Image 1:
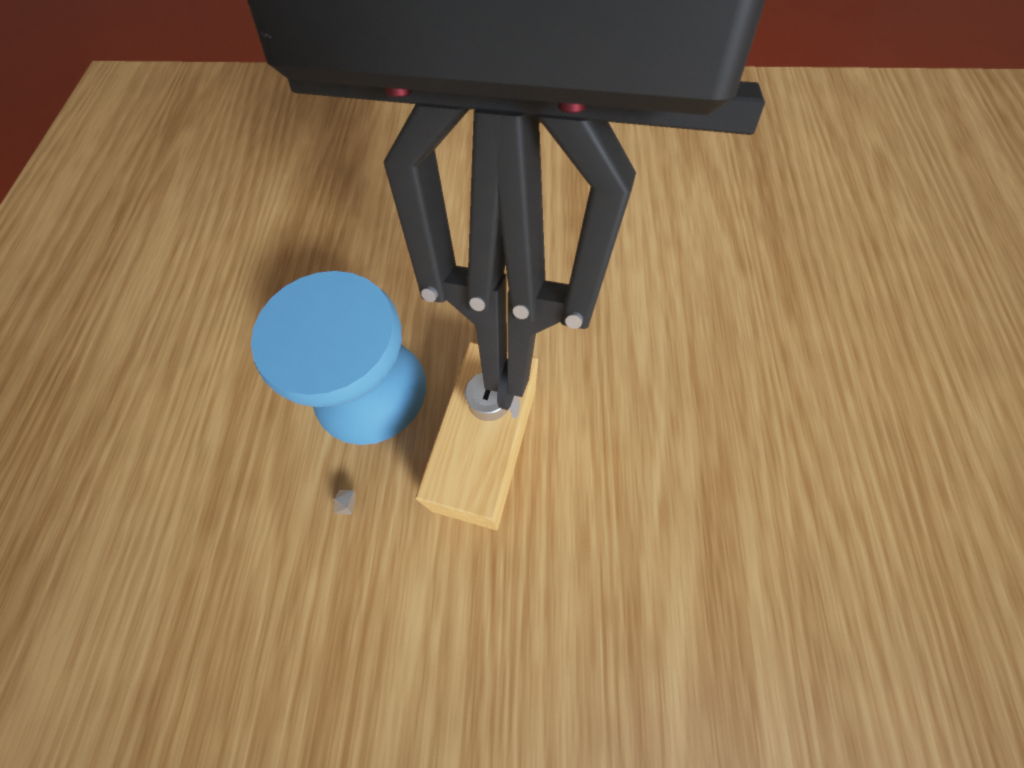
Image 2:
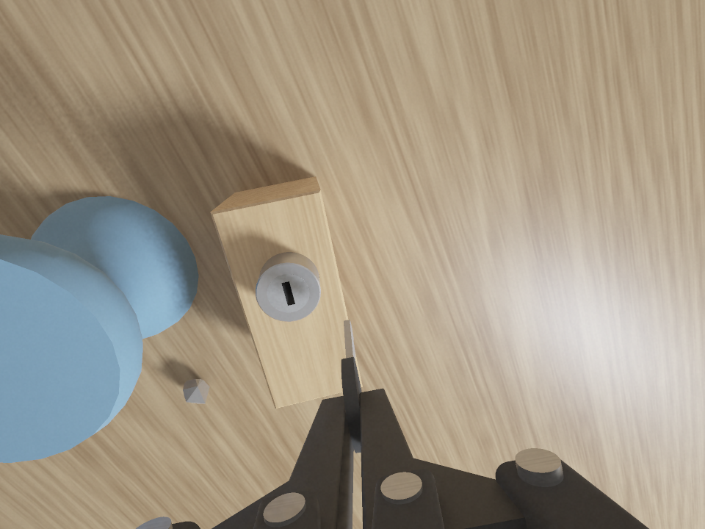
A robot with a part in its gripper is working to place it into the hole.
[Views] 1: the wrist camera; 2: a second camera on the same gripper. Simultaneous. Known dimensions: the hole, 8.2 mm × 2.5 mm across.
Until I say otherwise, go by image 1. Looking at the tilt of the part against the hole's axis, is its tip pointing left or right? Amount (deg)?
Right, 5 deg
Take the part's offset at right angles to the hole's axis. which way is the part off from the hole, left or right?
right
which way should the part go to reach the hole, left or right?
left
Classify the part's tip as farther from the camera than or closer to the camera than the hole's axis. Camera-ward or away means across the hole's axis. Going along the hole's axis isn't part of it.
Closer
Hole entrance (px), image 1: (487, 391)
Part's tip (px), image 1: (516, 412)
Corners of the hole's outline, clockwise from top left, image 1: (487, 383), (492, 384), (487, 400), (482, 399)
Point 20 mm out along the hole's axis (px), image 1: (484, 373)
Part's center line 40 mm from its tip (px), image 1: (506, 374)
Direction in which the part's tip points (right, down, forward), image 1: [0.11, 0.39, 0.91]
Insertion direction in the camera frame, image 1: [0.02, 0.40, 0.92]
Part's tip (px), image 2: (348, 325)
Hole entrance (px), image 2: (288, 293)
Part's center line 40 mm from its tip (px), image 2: (357, 430)
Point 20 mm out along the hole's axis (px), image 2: (285, 323)
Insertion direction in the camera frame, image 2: [-0.14, -0.33, 0.93]
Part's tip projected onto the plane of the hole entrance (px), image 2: (344, 309)
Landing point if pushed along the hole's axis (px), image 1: (516, 420)
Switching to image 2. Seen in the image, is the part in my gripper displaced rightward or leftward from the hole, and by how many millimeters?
Rightward, 18 mm
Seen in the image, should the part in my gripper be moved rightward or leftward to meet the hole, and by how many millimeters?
Leftward, 18 mm
